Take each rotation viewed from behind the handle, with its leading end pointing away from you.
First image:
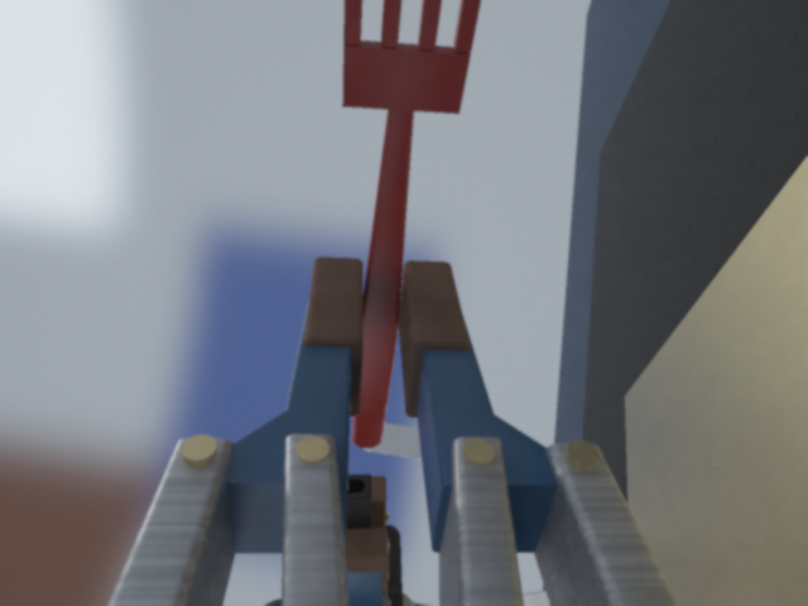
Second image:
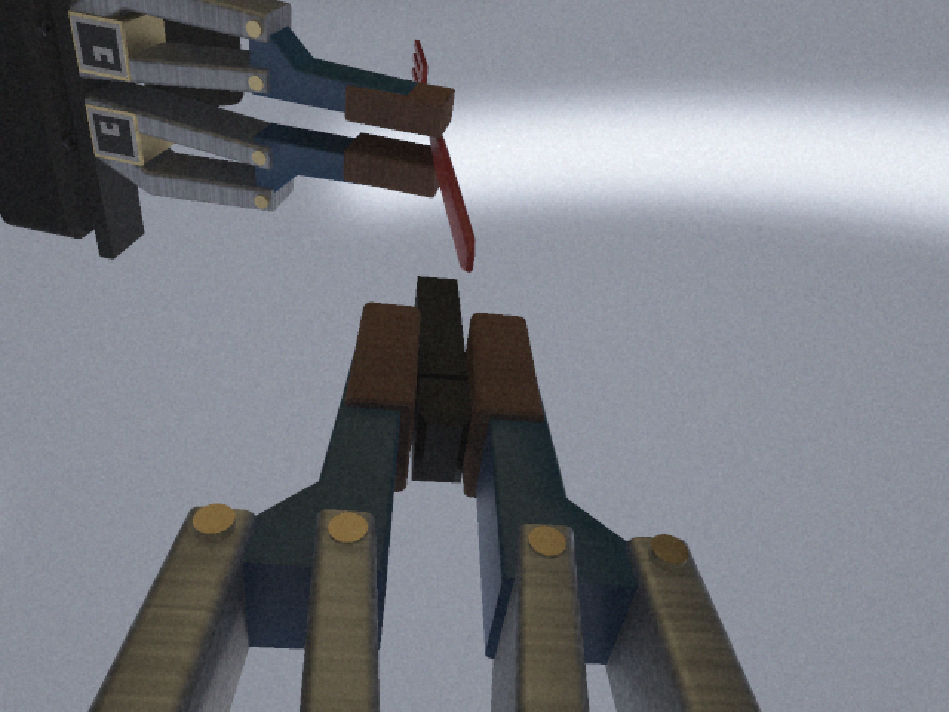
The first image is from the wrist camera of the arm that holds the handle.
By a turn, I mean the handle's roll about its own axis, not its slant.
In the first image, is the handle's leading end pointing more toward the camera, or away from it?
Away
